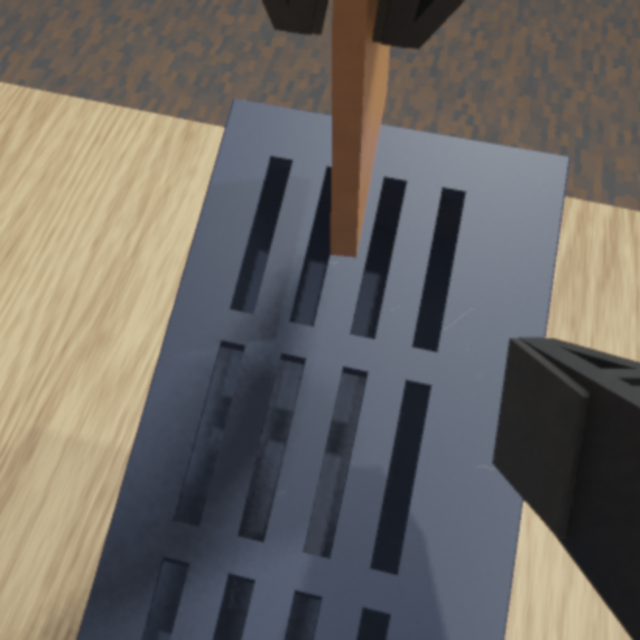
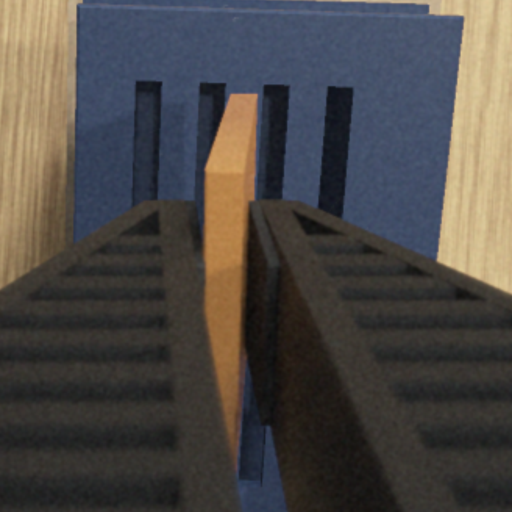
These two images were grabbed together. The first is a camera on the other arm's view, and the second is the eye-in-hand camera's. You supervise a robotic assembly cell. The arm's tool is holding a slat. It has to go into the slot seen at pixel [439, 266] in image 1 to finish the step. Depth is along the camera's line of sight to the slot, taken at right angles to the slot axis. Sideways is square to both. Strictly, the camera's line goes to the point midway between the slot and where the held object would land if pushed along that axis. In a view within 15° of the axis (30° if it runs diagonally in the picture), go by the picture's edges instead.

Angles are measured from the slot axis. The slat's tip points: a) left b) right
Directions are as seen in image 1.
b

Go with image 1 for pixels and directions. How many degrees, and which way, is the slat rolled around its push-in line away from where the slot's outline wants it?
2° counterclockwise.

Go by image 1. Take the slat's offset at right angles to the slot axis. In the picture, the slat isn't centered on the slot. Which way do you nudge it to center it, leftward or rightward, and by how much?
Rightward, 15.7 mm

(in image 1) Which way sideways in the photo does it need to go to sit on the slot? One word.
right
